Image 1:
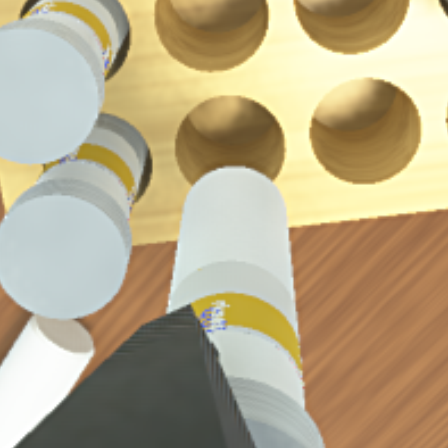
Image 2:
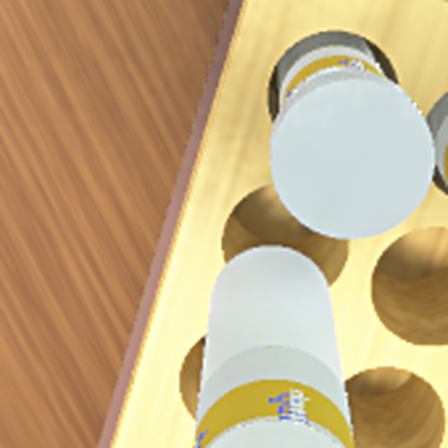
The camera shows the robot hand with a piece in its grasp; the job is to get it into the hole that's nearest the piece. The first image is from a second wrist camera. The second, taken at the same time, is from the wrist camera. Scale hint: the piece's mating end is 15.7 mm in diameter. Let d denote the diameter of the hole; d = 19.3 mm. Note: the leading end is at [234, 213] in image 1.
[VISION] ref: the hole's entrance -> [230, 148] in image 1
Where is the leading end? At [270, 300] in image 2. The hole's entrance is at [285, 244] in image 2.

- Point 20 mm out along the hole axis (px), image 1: [228, 188]
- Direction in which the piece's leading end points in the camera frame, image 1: [0.03, -0.30, 0.95]
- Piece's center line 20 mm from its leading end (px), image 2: [271, 359]
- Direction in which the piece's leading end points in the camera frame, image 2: [0.01, -0.27, 0.96]
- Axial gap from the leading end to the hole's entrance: 25.1 mm
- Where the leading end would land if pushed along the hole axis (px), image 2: [269, 244]
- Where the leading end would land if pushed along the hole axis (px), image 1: [236, 160]
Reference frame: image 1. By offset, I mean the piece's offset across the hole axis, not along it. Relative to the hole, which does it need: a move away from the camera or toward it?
toward
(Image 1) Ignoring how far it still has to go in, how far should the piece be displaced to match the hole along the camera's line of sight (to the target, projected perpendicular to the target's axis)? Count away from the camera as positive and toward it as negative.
-2.2 mm
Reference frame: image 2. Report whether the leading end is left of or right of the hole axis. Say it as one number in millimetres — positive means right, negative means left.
-2.4
